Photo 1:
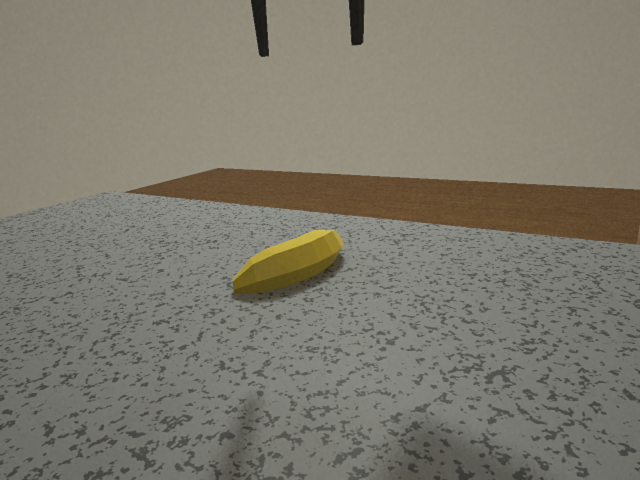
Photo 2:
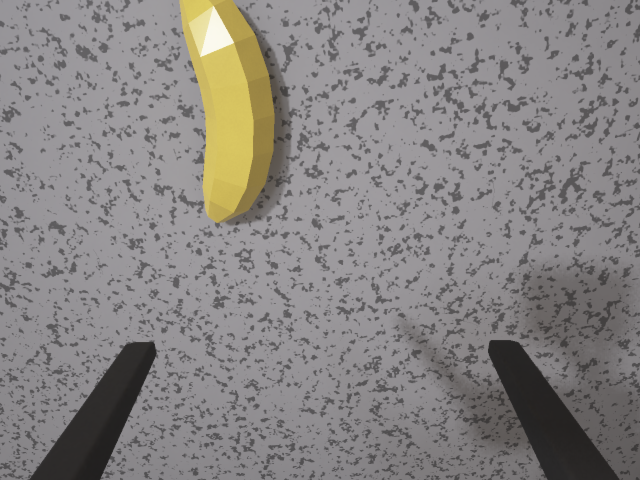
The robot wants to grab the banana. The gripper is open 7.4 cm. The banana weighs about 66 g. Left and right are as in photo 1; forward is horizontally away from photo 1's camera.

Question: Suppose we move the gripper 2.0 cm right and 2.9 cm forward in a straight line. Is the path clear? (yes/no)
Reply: yes
